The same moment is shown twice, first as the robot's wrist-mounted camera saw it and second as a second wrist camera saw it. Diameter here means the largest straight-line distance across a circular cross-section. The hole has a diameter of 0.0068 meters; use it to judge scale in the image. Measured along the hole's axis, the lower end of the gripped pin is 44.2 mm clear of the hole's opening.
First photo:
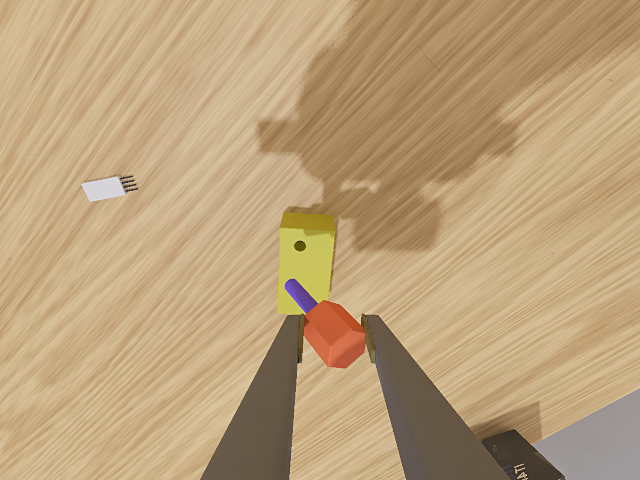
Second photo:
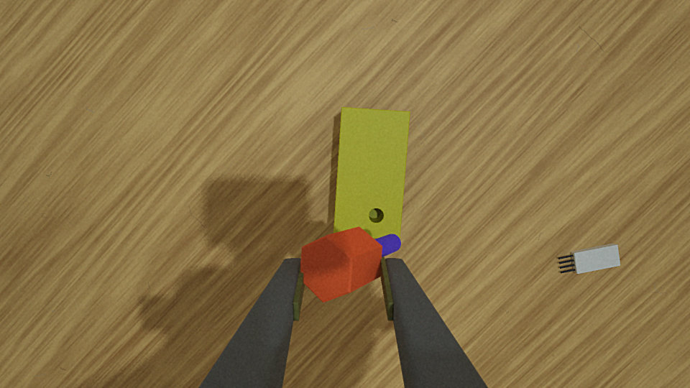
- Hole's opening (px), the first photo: [300, 246]
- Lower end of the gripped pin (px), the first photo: [290, 284]
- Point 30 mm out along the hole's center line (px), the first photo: [297, 273]
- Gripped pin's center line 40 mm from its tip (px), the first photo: [340, 340]
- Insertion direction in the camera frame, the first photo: [-0.01, -0.43, 0.90]
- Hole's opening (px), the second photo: [376, 215]
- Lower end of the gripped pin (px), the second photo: [392, 242]
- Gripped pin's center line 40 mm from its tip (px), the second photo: [334, 265]
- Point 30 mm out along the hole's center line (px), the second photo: [382, 228]
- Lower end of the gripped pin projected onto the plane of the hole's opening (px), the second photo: [381, 221]
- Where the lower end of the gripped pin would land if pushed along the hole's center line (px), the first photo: [295, 242]
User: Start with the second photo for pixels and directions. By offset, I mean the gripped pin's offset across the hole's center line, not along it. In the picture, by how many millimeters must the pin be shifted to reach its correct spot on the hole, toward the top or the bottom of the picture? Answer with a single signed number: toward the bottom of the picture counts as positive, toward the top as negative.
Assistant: -2.5 mm
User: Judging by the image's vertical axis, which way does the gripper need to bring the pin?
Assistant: Up
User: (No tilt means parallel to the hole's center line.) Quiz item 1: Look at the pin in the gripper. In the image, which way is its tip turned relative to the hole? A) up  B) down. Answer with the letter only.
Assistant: B
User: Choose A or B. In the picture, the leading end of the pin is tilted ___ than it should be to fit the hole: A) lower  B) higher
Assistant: A
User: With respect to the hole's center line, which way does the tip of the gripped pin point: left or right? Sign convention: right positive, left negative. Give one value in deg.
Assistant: 30
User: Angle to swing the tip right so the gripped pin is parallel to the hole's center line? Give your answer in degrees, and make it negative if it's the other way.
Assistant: -30
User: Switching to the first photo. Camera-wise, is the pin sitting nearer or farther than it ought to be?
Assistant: nearer
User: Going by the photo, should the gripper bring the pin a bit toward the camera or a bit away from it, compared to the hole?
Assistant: A bit away from the camera, 2.3 mm.
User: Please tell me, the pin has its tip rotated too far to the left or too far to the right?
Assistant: Too far to the left.
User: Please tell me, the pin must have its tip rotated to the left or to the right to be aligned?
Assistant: To the right.
